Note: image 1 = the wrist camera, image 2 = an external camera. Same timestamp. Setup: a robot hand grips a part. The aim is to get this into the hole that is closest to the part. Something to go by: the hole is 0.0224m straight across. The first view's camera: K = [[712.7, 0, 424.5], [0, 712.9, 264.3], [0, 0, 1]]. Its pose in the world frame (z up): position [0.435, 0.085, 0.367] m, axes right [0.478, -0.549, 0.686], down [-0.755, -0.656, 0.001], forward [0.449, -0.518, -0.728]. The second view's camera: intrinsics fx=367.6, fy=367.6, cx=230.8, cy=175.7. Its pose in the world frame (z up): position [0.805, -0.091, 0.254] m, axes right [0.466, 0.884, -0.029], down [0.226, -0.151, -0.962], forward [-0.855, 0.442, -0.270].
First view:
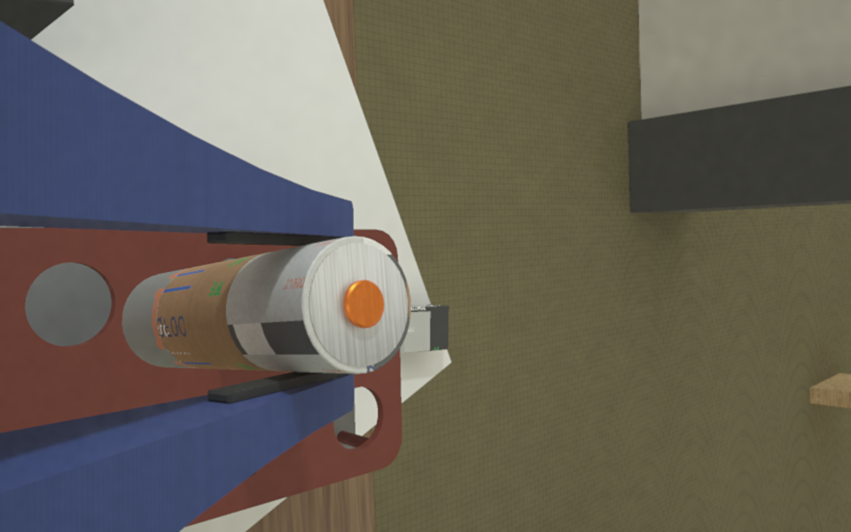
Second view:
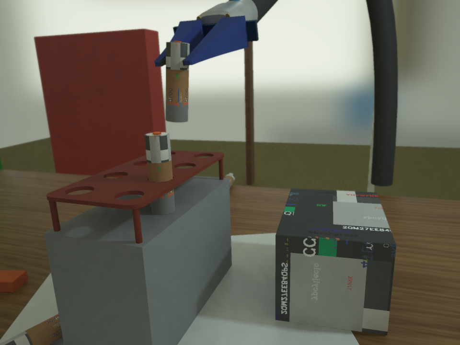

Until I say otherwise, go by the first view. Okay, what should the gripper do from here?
Tilt the part's back end 5° down in the image, pivoting on its tip. Shift the part 0.6 mm up in the image and 6.7 mm towards the camera. Then slide it straight in.
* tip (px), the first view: [169, 319]
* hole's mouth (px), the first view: [72, 304]
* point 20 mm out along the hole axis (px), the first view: [99, 308]
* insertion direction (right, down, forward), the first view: [-0.69, 0.00, 0.73]
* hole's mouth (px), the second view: [184, 165]
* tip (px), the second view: [176, 120]
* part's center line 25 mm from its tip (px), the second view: [177, 93]
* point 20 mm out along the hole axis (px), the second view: [183, 145]
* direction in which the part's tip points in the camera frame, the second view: [-0.06, 0.95, 0.30]
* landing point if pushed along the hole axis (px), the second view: [180, 167]
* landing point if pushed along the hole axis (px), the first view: [97, 310]
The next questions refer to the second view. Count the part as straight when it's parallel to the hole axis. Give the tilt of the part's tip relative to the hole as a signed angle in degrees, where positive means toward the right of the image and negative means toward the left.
-5°
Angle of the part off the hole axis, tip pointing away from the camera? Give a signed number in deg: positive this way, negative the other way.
2
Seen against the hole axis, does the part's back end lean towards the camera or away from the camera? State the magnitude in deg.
2° towards
